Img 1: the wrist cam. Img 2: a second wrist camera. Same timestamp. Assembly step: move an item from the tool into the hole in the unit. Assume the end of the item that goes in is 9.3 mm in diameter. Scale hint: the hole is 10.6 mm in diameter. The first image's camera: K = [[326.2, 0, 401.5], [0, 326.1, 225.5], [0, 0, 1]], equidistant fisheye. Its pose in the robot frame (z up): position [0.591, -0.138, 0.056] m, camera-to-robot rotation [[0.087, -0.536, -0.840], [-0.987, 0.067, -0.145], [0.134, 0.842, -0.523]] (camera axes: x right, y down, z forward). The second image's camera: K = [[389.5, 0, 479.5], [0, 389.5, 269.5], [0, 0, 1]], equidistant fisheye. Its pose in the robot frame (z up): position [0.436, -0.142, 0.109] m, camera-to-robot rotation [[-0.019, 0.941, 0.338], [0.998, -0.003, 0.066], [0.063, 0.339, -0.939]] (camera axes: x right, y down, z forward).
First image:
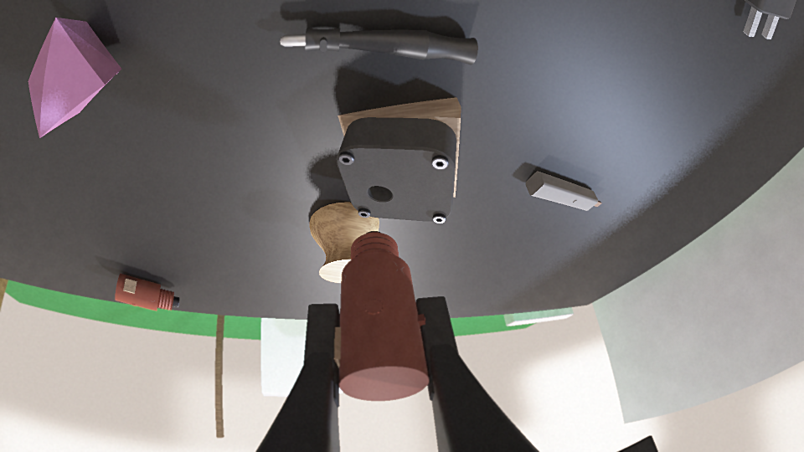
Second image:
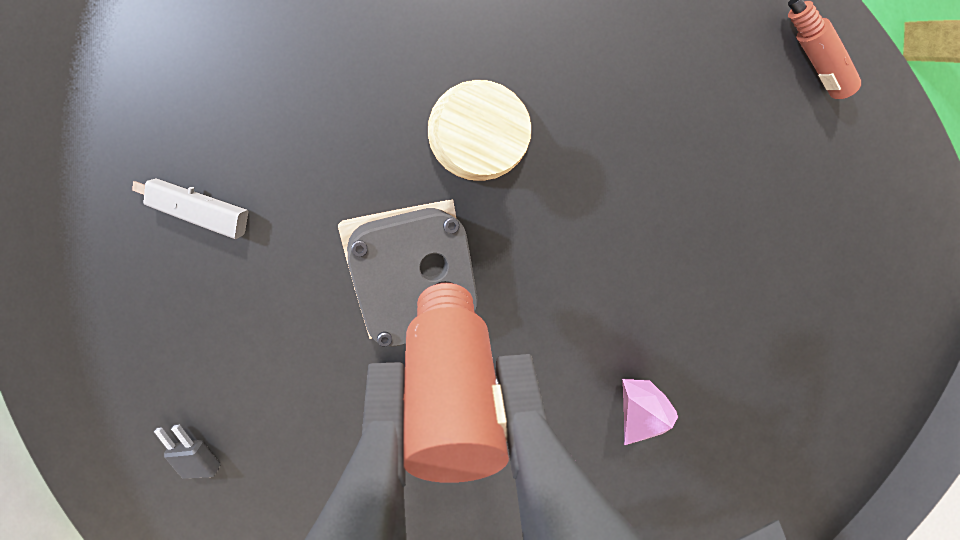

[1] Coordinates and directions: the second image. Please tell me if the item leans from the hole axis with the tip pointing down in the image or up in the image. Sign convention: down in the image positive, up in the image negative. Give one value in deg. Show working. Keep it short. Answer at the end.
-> Tip at x=444, y=291
50 mm back along its center line: x=454, y=433
If it were straight, that would be at x=505, y=371
The difference has a component of 65.4 px down in the image
At about 3.57 px/mm, that's 65.4 / 3.57 = 18.3 mm
Its tail end leans asin(18.3 / 50) = 21° that way, so its tip points up in the image
Answer: -21

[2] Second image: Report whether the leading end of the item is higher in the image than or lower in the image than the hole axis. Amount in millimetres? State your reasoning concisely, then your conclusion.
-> Tip at x=444, y=291, hole at x=434, y=267
Gap along the axis ≈ 22.1 mm
Pushed straight in, it lands at x=430, y=271
Its miss has a component of 4.0 px down in the image
Scale that way ≈ 2.58 px/mm
Offset = 4.0 / 2.58 = 1.6 mm
Answer: Lower, 1.6 mm

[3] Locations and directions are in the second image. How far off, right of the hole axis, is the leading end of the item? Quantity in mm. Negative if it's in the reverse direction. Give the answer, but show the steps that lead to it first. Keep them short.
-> Tip at x=444, y=291, hole at x=434, y=267
Gap along the axis ≈ 22.1 mm
Pushed straight in, it lands at x=430, y=271
Its miss has a component of 4.2 px left
Scale that way ≈ 2.64 px/mm
Offset = 4.2 / 2.64 = 1.6 mm
Answer: -1.6

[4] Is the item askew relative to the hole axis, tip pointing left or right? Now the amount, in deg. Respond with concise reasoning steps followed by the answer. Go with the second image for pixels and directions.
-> Tip at x=444, y=291
50 mm back along its center line: x=454, y=433
If it were straight, that would be at x=505, y=371
The difference has a component of 45.2 px left
At about 4.41 px/mm, that's 45.2 / 4.41 = 10.2 mm
Its tail end leans asin(10.2 / 50) = 12° that way, so its tip points right
Answer: Right, 12°

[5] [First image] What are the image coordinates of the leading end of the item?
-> x=373, y=239

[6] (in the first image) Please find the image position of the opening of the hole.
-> x=379, y=194

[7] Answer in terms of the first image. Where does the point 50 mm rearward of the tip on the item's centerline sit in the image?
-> x=382, y=359

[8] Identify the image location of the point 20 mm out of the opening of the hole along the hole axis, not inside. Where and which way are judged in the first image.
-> x=370, y=236

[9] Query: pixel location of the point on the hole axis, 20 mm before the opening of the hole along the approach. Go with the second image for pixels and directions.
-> x=447, y=284

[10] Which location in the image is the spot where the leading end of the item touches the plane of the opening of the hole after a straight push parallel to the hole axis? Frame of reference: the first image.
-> x=383, y=192
